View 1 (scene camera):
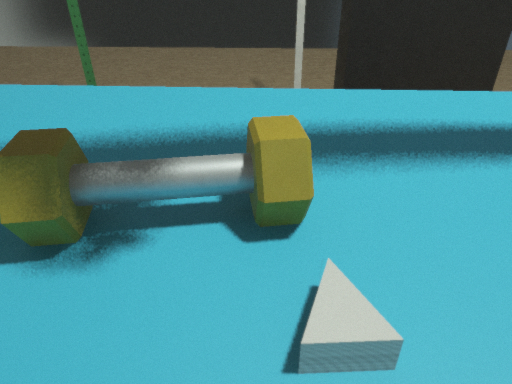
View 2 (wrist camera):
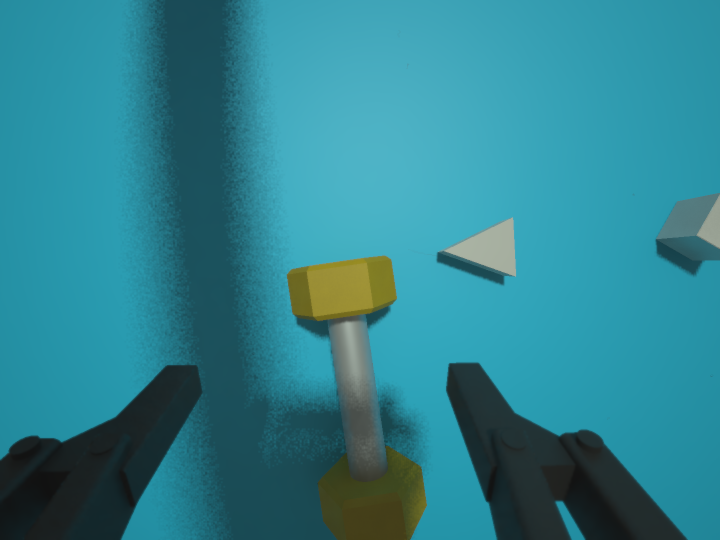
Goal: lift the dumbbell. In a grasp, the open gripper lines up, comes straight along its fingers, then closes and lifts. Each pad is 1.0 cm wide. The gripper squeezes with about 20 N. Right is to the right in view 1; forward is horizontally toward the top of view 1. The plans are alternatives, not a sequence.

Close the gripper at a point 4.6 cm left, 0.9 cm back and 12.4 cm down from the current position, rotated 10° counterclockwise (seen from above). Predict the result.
It's held firmly, and lifts cleanly.

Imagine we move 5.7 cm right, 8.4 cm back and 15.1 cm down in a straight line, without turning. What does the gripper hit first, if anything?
The dumbbell

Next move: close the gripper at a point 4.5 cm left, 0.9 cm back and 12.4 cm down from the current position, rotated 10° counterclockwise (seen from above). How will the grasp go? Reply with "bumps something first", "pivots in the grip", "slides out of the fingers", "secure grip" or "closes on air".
secure grip

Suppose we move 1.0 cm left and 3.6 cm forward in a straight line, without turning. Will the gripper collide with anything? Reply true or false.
false

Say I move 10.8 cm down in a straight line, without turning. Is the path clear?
Yes.
